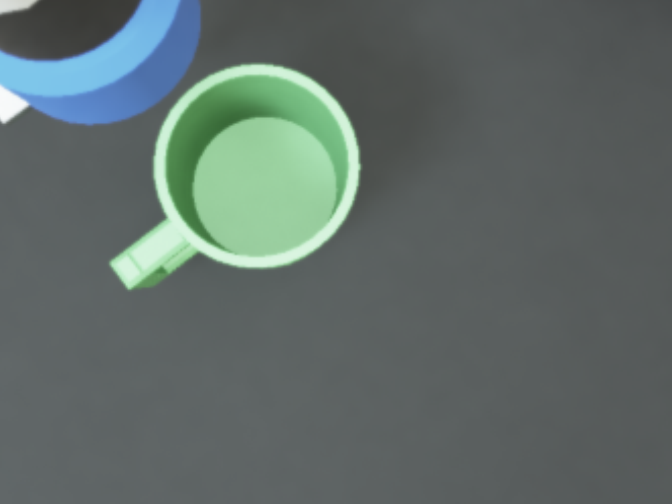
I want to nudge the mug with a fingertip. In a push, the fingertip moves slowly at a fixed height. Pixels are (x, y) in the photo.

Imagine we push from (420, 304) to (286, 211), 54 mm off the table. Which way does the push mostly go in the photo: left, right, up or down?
left

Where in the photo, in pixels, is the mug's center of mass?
(250, 188)

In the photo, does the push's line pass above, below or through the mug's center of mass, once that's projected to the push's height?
Through it

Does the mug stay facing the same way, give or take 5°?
Yes
